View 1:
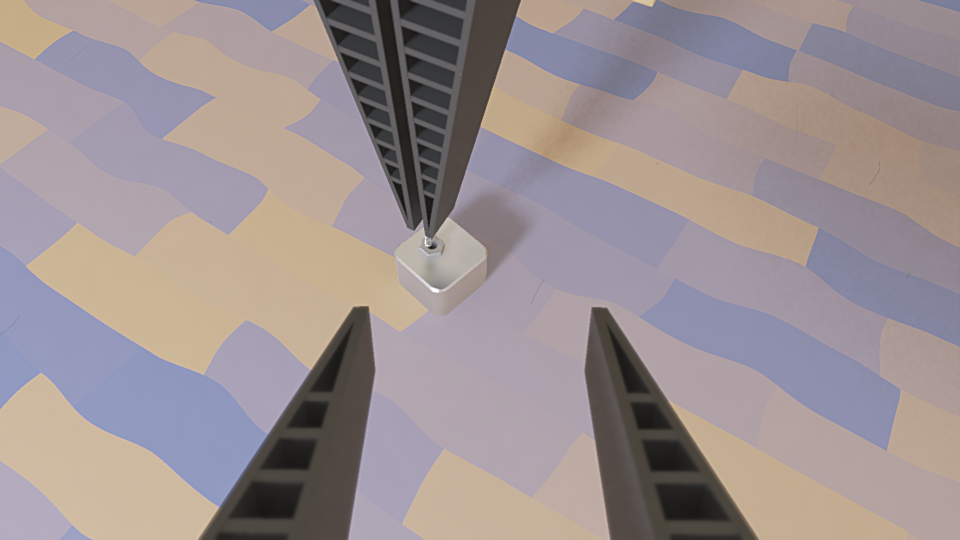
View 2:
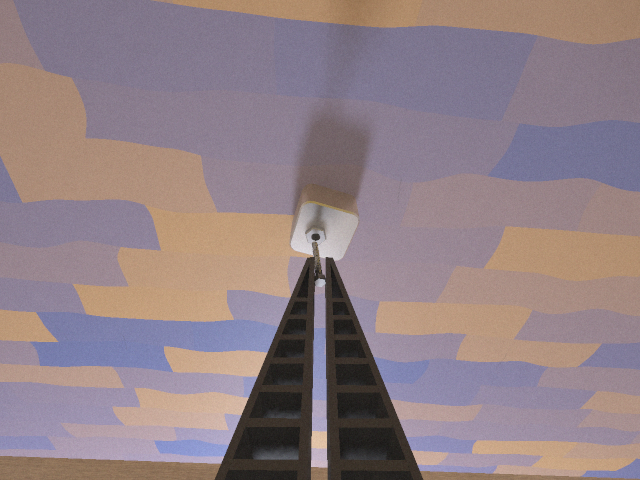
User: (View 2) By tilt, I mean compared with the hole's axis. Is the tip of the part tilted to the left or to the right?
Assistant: The tip is tilted to the left.
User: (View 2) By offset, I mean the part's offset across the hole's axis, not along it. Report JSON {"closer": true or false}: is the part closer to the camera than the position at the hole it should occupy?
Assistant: {"closer": false}
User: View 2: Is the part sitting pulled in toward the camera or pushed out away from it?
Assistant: Pushed out away from the camera, 2 mm.
